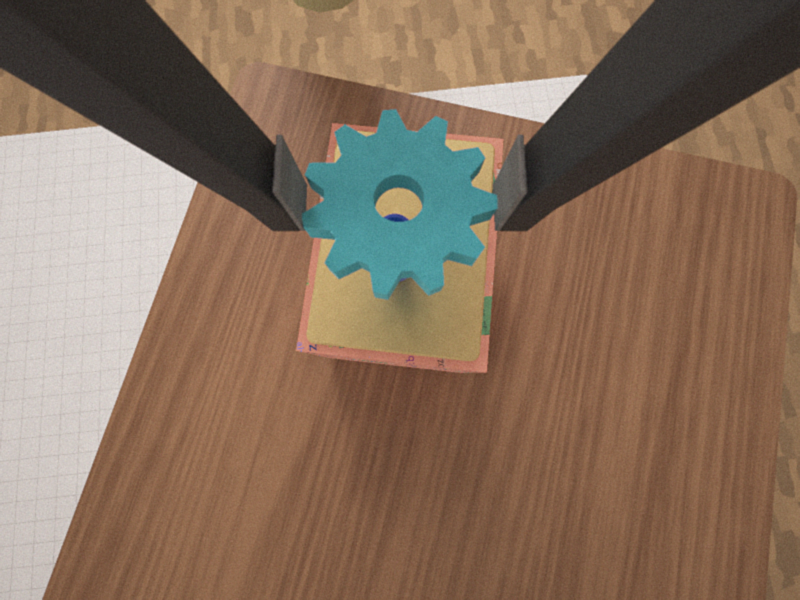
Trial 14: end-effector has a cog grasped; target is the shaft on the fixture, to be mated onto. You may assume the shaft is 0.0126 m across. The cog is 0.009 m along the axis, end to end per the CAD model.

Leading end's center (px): (398, 210)
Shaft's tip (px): (394, 228)
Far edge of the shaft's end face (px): (393, 216)
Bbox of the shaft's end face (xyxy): [381, 216, 407, 241]
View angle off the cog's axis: 22.6 degrees
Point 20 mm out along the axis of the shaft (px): (392, 203)
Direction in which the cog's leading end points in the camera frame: [0.00, 0.17, 0.99]
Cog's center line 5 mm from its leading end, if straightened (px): (398, 203)
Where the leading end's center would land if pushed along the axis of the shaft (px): (399, 227)
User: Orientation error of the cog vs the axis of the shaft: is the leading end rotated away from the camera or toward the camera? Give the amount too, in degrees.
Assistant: Away, 0.8 degrees
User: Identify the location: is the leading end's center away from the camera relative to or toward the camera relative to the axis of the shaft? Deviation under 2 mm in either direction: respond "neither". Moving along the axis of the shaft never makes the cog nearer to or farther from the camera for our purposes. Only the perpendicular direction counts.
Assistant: neither
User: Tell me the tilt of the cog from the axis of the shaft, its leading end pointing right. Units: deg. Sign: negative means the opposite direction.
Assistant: -0.8
